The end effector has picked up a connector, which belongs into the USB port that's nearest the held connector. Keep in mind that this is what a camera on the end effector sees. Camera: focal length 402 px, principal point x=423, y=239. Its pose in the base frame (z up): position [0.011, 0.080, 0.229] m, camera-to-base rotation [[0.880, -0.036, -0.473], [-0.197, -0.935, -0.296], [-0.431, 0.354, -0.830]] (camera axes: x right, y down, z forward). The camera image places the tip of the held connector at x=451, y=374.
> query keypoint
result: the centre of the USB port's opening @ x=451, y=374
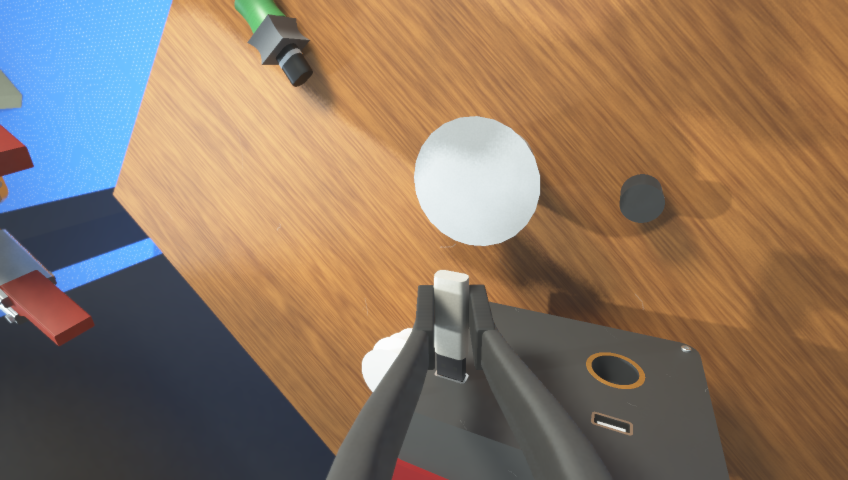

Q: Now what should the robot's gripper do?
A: It's lined up and straight, so push it straight in.
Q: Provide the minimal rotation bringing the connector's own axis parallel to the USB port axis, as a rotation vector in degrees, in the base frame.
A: [0, 0, 0]
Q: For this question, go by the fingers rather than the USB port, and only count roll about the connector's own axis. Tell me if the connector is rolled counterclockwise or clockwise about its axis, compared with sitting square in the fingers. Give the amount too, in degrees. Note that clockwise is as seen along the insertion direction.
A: 24.3° clockwise
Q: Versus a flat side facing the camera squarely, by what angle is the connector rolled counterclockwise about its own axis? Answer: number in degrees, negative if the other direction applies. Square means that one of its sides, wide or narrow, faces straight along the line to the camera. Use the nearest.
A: -21.8
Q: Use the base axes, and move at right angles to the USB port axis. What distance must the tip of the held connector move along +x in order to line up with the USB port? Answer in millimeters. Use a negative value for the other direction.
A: +0.1
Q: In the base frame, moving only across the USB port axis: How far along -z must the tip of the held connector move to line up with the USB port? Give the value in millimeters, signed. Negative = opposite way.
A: 0.0
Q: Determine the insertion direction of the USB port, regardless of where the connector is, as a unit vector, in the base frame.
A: [-0.19, -0.98, 0.00]
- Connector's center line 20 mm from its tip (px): x=451, y=336
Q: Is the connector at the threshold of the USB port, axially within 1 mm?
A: Yes
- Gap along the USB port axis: 0.2 mm
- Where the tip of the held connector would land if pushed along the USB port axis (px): x=451, y=374
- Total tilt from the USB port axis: 0.0°
